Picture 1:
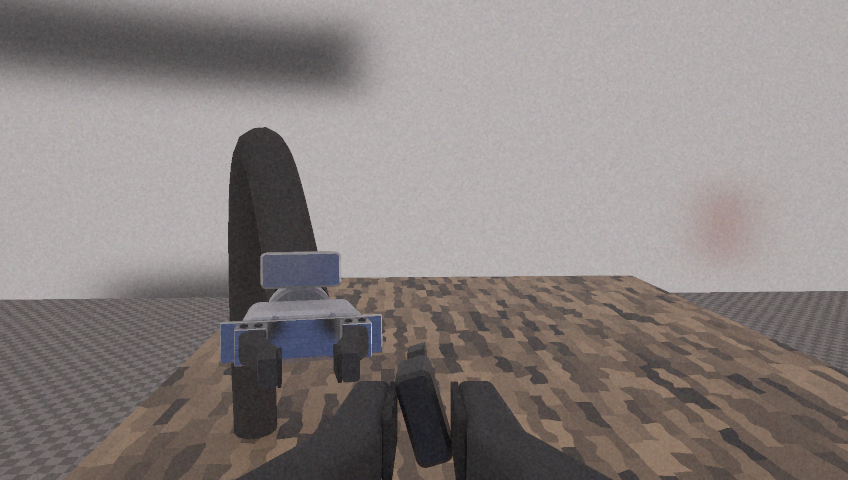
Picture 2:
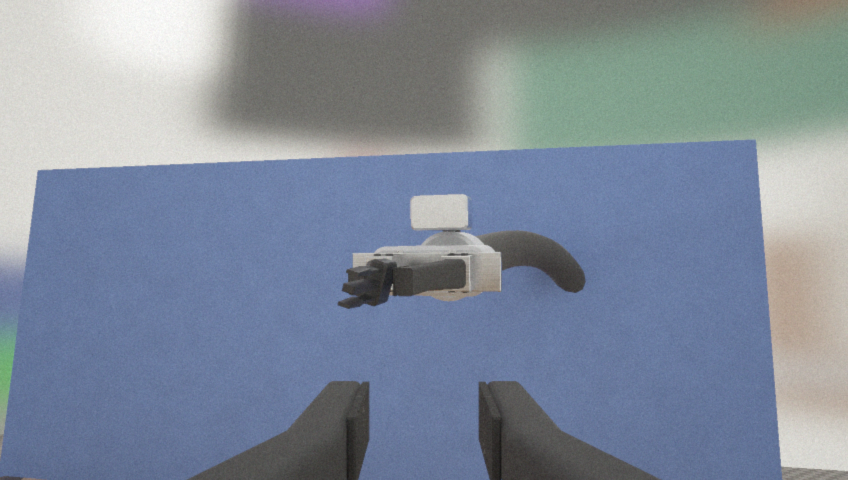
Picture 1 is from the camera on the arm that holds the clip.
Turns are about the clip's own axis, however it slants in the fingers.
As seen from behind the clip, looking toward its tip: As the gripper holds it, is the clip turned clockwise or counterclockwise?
Counterclockwise
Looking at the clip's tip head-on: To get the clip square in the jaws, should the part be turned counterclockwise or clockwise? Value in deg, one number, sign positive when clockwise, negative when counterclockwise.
-16.4
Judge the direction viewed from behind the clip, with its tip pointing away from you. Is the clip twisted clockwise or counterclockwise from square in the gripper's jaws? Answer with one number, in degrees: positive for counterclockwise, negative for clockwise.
16.4
